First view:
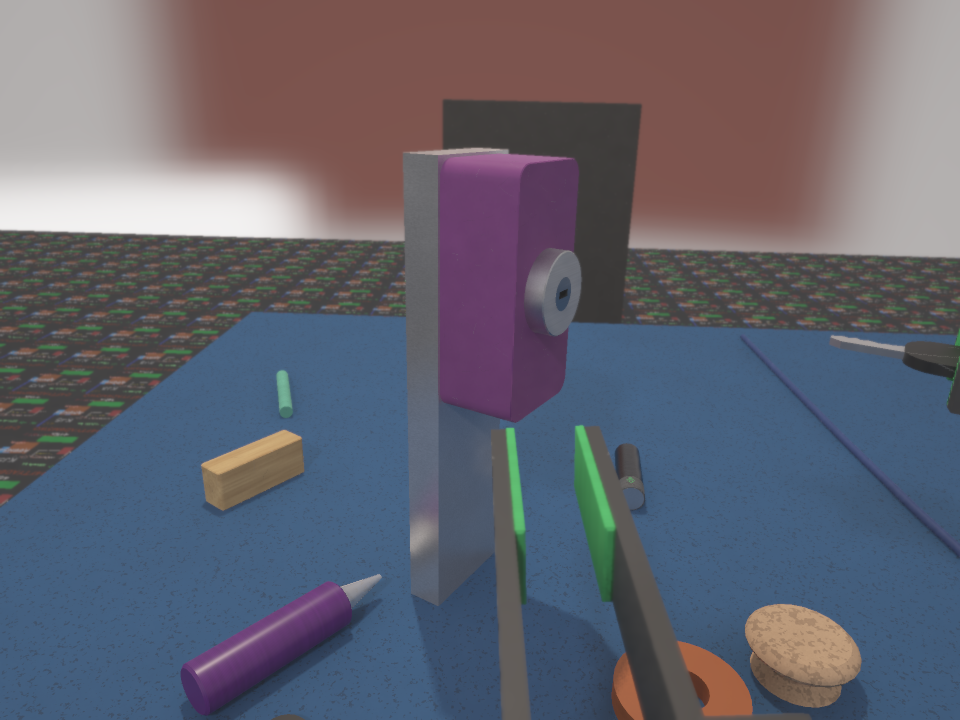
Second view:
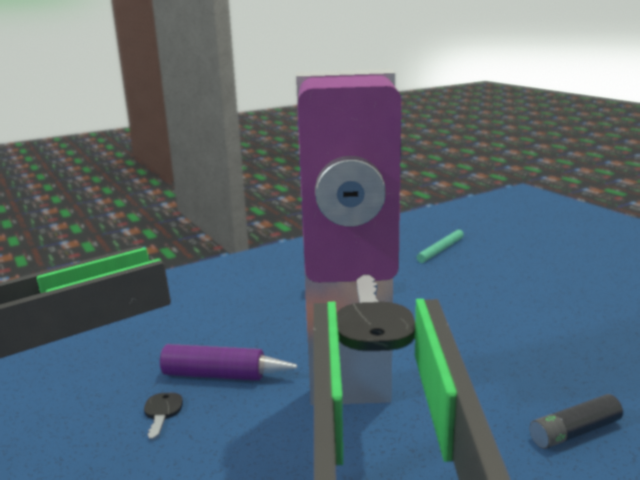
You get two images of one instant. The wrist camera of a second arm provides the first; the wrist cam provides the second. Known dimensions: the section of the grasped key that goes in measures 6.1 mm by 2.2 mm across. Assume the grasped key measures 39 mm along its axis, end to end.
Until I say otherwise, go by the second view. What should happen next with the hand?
It's lined up and straight, so slide it straight in.
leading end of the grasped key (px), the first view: [830, 340]
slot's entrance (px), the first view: [563, 294]
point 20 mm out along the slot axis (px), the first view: [617, 303]
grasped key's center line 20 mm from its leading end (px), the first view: [910, 353]
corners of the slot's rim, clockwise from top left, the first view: [559, 292], [567, 288], [567, 295], [558, 299]
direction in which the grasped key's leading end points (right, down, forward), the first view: [-0.85, -0.20, 0.49]
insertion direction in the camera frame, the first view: [-0.84, -0.20, 0.50]
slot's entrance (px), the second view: [350, 194]
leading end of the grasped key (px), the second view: [366, 278]
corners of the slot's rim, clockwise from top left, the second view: [343, 191], [358, 191], [358, 196], [343, 197]
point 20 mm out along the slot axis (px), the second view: [353, 209]
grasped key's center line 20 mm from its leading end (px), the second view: [372, 309]
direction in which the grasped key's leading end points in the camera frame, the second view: [-0.01, -0.37, 0.93]
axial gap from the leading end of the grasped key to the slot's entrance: 85.0 mm
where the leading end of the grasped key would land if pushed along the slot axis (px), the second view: [350, 194]
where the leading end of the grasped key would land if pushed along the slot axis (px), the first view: [563, 294]

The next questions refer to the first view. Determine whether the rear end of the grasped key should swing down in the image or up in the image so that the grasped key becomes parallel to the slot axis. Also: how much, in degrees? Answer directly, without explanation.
0°
